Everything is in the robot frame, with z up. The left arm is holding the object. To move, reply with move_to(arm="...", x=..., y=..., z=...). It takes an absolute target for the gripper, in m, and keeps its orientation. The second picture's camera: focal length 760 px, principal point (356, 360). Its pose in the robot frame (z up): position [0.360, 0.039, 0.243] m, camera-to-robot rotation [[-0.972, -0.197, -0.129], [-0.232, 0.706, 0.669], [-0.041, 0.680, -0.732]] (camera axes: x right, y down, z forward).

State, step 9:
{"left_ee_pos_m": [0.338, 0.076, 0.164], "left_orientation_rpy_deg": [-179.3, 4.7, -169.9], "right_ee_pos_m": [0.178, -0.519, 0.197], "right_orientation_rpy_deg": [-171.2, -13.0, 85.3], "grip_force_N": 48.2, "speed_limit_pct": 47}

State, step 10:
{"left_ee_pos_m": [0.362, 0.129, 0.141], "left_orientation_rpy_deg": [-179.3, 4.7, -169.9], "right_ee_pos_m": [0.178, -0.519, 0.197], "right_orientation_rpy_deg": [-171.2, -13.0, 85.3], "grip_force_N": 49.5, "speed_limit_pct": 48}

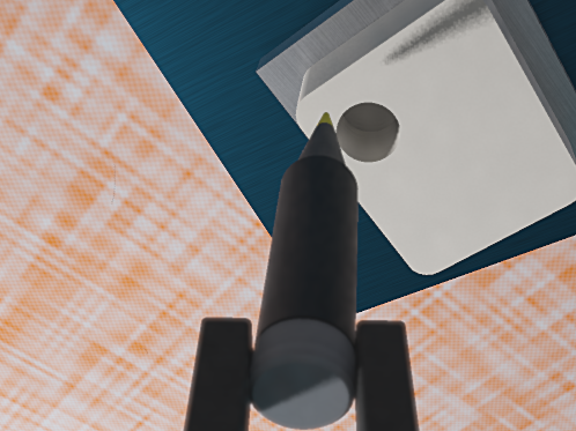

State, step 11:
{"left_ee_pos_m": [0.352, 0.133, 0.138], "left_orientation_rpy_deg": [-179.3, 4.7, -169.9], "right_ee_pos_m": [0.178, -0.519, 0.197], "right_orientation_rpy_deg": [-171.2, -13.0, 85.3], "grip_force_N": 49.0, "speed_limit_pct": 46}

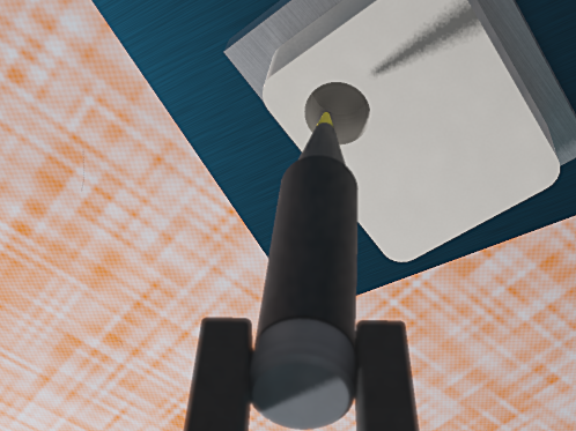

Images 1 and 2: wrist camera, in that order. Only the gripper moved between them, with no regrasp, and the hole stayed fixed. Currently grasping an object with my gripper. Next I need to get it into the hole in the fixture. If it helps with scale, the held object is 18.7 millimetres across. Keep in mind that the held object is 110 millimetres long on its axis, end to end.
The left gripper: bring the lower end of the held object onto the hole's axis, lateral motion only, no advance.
move_to(arm="left", x=0.349, y=0.136, z=0.138)
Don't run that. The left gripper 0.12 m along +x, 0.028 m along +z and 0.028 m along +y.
move_to(arm="left", x=0.472, y=0.161, z=0.166)
